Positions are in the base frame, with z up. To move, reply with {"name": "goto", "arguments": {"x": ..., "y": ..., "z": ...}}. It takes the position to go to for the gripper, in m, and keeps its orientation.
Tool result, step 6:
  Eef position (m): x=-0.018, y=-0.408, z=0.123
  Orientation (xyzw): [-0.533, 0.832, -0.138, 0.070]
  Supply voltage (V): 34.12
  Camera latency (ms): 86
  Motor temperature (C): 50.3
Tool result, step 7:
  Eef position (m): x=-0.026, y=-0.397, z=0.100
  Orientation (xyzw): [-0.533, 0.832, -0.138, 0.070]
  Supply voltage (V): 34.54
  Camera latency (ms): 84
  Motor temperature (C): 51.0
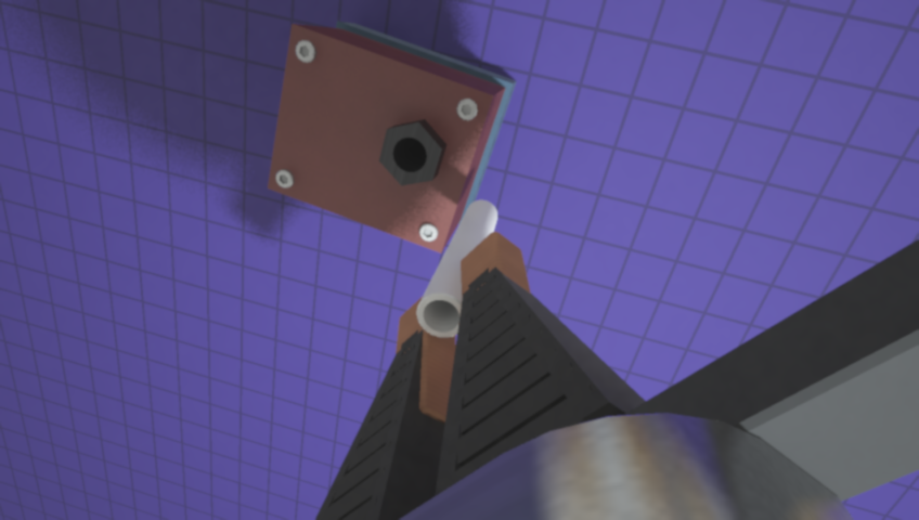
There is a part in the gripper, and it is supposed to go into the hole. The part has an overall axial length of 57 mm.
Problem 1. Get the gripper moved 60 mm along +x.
{"name": "goto", "arguments": {"x": 0.034, "y": -0.397, "z": 0.100}}
